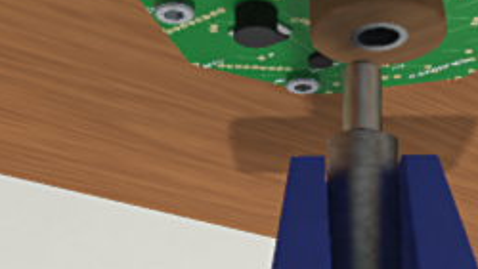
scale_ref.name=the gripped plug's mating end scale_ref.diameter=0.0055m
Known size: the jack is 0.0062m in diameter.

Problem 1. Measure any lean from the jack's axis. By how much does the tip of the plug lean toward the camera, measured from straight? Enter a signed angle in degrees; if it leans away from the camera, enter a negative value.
4°
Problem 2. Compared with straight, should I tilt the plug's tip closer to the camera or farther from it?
Farther from the camera.
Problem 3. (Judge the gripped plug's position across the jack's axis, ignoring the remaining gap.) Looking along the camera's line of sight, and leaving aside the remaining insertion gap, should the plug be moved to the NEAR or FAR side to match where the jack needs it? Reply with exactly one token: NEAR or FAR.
NEAR
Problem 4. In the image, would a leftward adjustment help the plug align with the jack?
No
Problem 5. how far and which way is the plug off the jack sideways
2.7 mm left
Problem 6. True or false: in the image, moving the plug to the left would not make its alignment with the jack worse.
False
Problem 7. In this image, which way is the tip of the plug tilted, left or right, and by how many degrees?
Right, 4 degrees
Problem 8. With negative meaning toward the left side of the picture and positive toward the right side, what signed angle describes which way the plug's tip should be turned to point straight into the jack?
-4°
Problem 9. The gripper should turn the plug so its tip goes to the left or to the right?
So the tip goes to the left.
